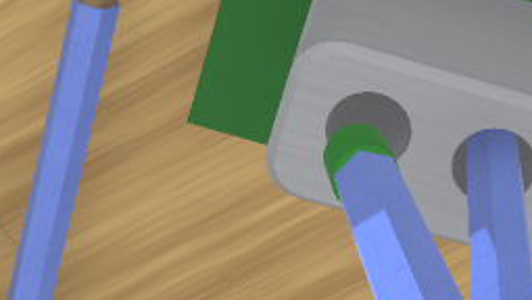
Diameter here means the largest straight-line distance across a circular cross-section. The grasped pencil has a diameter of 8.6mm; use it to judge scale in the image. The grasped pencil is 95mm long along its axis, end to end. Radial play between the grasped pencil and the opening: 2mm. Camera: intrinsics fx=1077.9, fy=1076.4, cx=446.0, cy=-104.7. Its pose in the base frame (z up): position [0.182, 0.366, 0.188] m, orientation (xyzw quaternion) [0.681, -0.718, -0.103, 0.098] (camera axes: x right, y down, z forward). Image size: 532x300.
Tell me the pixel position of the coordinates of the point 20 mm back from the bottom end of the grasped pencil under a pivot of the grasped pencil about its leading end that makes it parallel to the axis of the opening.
(340, 240)
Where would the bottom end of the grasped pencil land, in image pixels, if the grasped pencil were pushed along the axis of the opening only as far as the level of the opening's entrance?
(362, 103)
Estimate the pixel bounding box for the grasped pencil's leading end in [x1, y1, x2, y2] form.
[329, 128, 379, 175]
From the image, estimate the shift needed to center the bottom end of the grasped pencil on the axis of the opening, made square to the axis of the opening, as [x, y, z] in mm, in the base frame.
[-4.5, -0.6, 0.0]
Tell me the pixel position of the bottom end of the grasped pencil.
(354, 151)
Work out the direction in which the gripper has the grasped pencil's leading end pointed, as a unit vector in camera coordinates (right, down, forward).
[-0.25, -0.17, 0.95]
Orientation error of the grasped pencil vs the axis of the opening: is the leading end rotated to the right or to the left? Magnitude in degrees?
left, 13.1°
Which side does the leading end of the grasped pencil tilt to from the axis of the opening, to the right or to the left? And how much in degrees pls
left, 13.1°
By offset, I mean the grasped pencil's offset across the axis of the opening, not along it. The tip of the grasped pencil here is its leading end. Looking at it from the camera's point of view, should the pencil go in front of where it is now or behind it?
behind
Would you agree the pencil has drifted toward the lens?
Yes
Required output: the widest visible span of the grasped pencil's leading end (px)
51 px
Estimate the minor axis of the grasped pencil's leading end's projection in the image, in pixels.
46 px
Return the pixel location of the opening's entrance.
(368, 131)
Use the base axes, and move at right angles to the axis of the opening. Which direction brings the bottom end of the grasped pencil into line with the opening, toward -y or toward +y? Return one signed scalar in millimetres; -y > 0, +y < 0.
1
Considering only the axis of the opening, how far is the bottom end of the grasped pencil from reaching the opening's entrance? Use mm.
14 mm
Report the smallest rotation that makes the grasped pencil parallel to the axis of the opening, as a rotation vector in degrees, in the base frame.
[-15, -6, 0]
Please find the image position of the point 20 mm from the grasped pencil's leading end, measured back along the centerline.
(383, 220)
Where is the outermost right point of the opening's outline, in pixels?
(411, 137)
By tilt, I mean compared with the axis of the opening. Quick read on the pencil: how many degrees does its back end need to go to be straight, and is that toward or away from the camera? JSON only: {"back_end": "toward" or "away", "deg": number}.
{"back_end": "away", "deg": 8.7}
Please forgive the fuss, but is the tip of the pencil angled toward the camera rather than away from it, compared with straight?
No
